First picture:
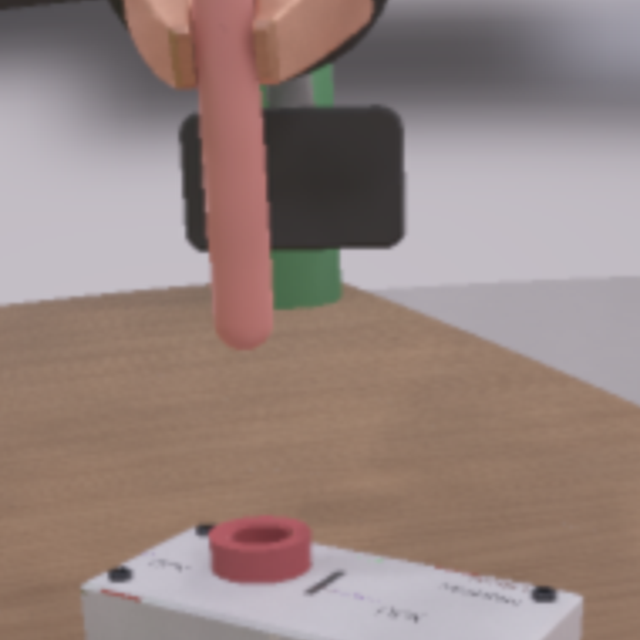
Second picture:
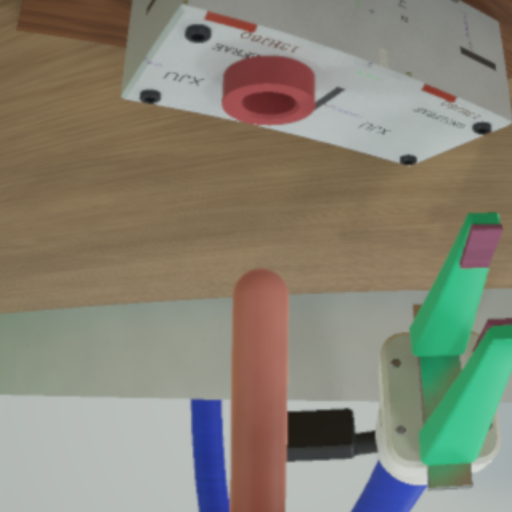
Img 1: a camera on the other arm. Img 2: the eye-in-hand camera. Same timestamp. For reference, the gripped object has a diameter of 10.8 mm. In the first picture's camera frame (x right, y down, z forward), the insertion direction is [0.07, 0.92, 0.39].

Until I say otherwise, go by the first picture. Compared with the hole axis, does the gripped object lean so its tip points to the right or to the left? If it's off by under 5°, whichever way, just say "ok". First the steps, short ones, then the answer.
Tip at (245, 349)
50 mm back along its center line: (227, 71)
If it were straight, that would be at (228, 71)
The difference has a component of 0.6 px to the left
At about 5.8 px/mm, that's 0.6 / 5.8 = 0.1 mm
Its back end leans asin(0.1 / 50) = 0° that way
Final answer: ok

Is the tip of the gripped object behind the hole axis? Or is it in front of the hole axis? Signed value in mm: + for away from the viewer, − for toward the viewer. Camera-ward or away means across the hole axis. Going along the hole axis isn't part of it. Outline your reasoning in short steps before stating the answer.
The first picture: tip at (245, 349), hole at (259, 532)
The second picture: tip at (261, 269), hole at (268, 106)
Let g be the gap along the axis, d the offset away from the first picture's camera, and s the offset to the right in the first picture
s ≈ -0.9 mm
In the first picture it looks 33.1 mm out along the axis: 0.94 g + 0.33 d = 33.1
In the second picture it looks 31.2 mm out along the axis: 0.89 g - 0.46 d - 0.06 s = 31.2
Solving: g = 35.1 mm, d = 0.3 mm
Final answer: +0.3
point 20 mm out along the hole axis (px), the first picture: (254, 430)
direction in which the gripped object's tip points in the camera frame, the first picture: [0.07, 0.92, 0.38]
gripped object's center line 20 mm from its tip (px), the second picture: (259, 373)
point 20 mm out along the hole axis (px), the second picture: (267, 195)
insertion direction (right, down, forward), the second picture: [0.01, -1.00, 0.02]
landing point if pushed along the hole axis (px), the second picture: (264, 106)
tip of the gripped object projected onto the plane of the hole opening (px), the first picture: (254, 532)
